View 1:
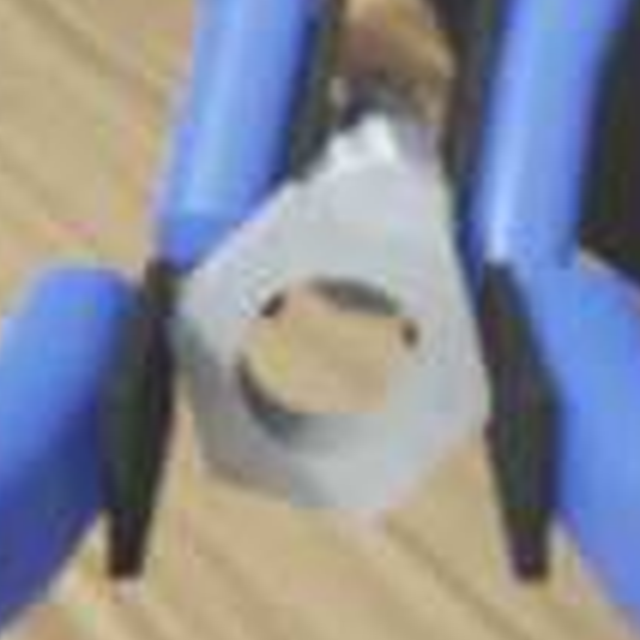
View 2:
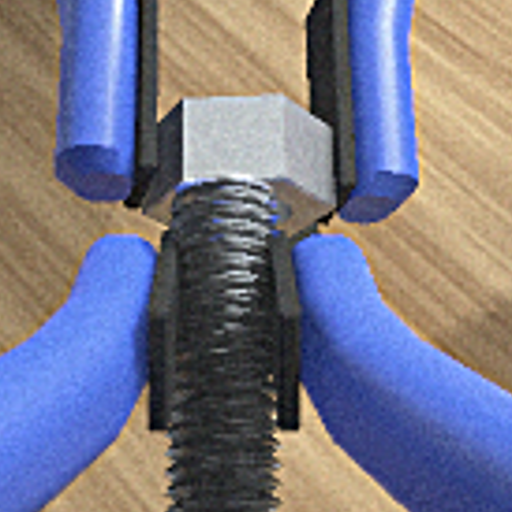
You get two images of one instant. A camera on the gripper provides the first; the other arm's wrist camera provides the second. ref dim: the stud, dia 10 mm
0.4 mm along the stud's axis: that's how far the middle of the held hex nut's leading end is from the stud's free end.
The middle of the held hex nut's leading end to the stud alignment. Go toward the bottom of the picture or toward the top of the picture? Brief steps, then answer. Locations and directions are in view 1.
Leading end at (328, 331), stud at (375, 240)
Gap along the axis ≈ 0.4 mm
Pushed straight on, it lands at (328, 329)
Its miss has a component of 89.8 px toward the bottom of the picture
Scale that way ≈ 16.53 px/mm
Offset = 89.8 / 16.53 = 5.4 mm
Answer: up
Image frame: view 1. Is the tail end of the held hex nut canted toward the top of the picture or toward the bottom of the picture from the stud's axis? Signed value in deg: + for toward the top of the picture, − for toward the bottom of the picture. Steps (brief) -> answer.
Leading end at (328, 331)
10 mm back along its center line: (331, 375)
If it were straight, that would be at (327, 380)
The difference has a component of 4.8 px toward the top of the picture
At about 17.78 px/mm, that's 4.8 / 17.78 = 0.3 mm
Its tail end leans asin(0.3 / 10) = 2° that way, so its leading end points toward the bottom of the picture
Answer: 2
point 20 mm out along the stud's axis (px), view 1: (382, 329)
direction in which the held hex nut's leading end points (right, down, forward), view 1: [-0.01, -0.19, 0.98]
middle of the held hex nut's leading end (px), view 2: (238, 213)
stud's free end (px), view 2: (223, 192)
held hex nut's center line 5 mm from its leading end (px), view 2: (237, 165)
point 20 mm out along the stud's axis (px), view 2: (223, 5)
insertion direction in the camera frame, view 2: [0.00, 0.91, -0.41]
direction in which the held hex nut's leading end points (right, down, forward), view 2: [0.01, 0.93, -0.38]
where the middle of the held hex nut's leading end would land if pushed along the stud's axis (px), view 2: (238, 217)
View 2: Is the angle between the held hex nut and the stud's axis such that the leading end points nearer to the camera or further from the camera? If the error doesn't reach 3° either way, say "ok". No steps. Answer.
ok
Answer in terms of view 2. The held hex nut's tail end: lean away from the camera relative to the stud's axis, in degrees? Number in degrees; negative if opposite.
-2
